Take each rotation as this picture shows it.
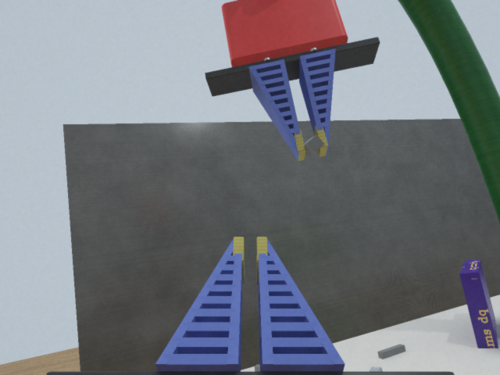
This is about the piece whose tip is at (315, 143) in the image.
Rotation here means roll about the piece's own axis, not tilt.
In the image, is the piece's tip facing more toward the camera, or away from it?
toward
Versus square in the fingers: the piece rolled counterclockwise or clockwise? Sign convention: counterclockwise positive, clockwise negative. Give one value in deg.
+31
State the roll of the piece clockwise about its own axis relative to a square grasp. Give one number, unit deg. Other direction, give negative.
-31
